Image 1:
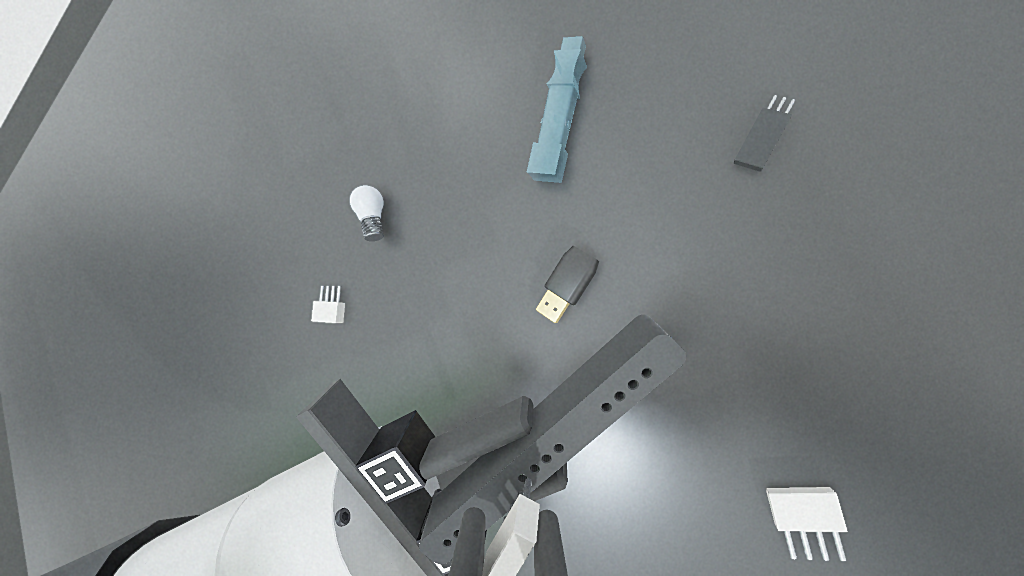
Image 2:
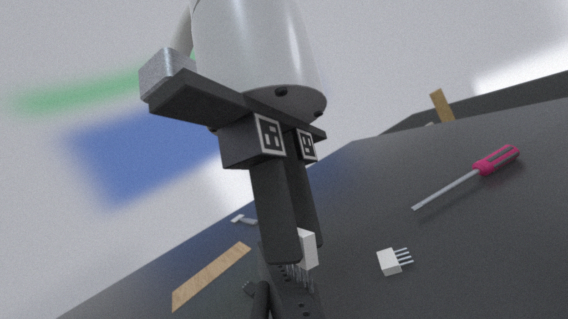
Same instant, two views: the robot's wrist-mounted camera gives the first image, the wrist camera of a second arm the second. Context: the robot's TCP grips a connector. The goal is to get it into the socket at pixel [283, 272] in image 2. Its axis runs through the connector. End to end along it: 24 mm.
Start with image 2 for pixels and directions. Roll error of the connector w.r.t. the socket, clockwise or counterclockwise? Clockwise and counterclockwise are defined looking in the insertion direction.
counterclockwise
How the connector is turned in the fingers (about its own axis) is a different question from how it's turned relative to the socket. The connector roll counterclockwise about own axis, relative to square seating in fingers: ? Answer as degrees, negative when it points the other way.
-24
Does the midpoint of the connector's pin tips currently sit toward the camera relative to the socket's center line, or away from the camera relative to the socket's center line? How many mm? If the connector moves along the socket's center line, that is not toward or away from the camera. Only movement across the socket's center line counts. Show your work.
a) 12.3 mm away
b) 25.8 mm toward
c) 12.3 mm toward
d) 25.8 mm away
Image 2: leading end at (300, 284), socket at (283, 272)
Image 1: leading end at (517, 500), socket at (540, 463)
Let g be the gap along the axis, d the offset away from image 2's camera, and s the offset to the right in image 2
s ≈ 7.4 mm
In image 2 it looks -4.6 mm out along the axis: 0.91 g + 0.41 d - 0.01 s = -4.6
In image 1 it looks -7.6 mm across the axis (right is positive): 0.89 d + 0.45 s = -7.6
Solving: g = 0.6 mm, d = -12.3 mm
So: c
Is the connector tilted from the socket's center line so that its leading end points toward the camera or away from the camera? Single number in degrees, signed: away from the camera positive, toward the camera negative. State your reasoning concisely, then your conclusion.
If it were straight, the connector would be seen about 64° from end-on
It's seen about 60° from end-on
Its rear end leans 64 - 60 = 4° toward the camera, so its leading end points away from the camera
So: +4
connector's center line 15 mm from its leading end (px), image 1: (510, 540)
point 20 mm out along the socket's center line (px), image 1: (543, 518)
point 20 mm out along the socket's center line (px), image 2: (282, 230)
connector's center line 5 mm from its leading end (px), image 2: (298, 272)
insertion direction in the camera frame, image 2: [0.03, 1.00, -0.07]
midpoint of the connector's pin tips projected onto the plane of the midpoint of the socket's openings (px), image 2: (300, 285)
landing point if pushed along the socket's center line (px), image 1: (517, 498)
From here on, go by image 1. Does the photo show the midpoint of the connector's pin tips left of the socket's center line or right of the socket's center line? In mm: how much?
left, 7.1 mm
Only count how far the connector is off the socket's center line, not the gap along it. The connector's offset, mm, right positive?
-7.1 mm
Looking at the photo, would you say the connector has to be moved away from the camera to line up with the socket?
No
